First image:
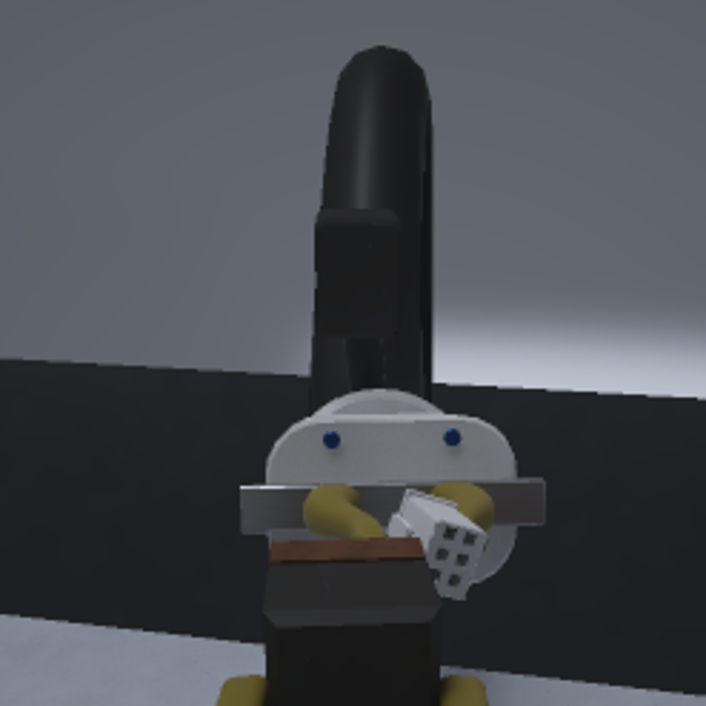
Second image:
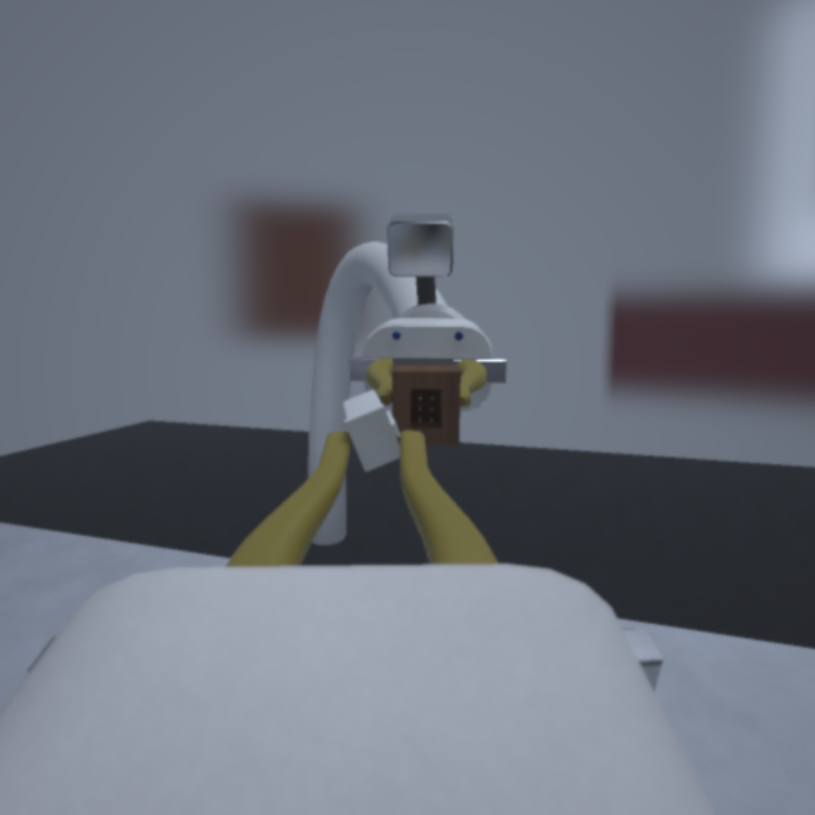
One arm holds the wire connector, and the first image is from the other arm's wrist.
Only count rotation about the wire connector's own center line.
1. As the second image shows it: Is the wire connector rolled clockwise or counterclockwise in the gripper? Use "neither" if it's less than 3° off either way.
Counterclockwise
